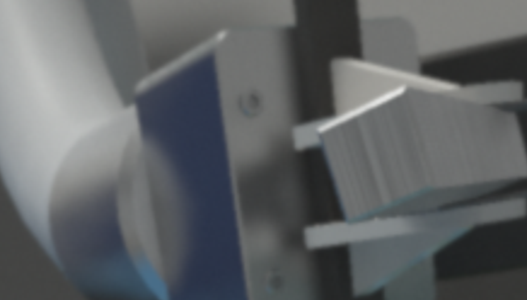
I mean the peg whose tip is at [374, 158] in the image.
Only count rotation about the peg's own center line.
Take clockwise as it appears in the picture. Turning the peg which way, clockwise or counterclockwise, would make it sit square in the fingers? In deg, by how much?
clockwise, 13°

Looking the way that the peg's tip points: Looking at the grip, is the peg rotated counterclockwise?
no

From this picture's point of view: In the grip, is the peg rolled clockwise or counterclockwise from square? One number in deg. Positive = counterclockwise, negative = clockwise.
+13
